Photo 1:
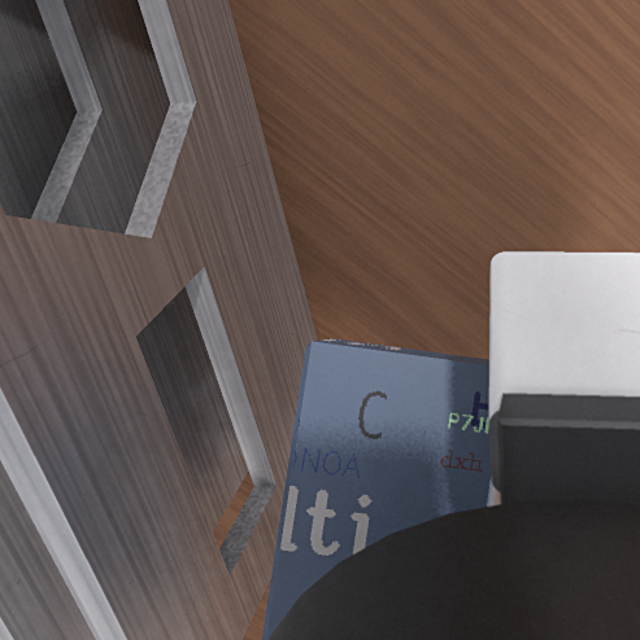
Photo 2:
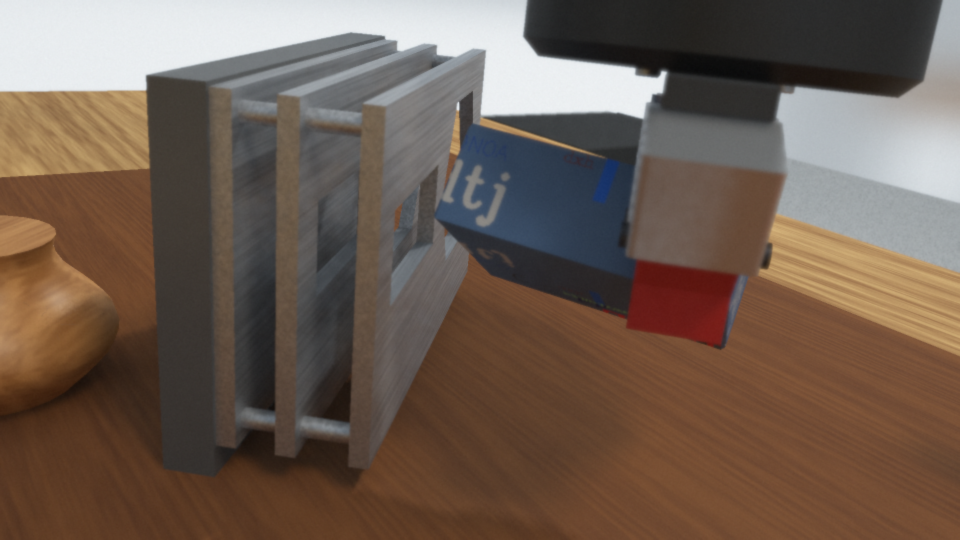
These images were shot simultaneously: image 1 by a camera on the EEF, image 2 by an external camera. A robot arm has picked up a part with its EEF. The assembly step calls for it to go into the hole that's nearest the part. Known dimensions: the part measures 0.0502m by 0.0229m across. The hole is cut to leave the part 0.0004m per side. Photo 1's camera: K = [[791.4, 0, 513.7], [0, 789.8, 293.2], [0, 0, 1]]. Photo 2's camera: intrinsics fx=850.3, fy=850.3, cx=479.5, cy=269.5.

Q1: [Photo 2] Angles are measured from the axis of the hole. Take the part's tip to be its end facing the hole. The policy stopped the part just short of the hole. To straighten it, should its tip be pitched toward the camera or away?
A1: Its tip should be pitched toward the camera.
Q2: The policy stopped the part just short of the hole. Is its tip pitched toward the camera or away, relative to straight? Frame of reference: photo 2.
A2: Its tip is pitched away from the camera.
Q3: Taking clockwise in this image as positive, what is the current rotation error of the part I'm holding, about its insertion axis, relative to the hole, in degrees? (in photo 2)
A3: +31°
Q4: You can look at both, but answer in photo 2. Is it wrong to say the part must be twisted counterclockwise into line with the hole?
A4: No
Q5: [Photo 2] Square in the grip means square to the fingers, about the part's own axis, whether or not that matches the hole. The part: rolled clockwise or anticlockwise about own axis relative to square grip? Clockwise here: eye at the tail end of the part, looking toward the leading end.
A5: Clockwise
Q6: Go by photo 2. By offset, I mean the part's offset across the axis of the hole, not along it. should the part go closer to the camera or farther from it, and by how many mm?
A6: farther from the camera, 8.9 mm
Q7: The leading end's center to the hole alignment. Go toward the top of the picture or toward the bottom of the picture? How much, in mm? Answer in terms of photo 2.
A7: Down, 7.7 mm
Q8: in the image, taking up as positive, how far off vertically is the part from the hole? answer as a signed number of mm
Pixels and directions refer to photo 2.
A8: +7.7 mm
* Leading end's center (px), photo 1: (296, 486)
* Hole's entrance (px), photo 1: (217, 423)
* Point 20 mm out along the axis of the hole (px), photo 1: (324, 419)
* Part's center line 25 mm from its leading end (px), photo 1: (444, 504)
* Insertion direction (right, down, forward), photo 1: [-0.99, 0.05, 0.14]
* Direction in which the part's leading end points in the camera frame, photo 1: [-0.99, -0.14, -0.07]
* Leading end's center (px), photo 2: (479, 206)
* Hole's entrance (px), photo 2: (416, 229)
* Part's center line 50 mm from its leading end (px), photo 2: (677, 265)
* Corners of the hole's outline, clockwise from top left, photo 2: (438, 164), (432, 243), (389, 306), (395, 210)
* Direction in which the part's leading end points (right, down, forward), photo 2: [-0.90, -0.29, 0.32]
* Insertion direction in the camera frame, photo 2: [-0.99, -0.13, 0.11]
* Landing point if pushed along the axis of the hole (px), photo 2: (413, 198)
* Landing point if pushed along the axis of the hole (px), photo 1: (203, 488)
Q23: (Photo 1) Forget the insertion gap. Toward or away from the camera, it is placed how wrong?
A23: Too much toward the camera
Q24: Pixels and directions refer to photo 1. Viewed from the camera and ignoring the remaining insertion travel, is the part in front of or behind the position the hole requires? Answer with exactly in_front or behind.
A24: in_front
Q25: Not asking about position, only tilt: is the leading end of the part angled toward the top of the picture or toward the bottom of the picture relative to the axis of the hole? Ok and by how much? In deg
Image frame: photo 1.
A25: Up, 8°
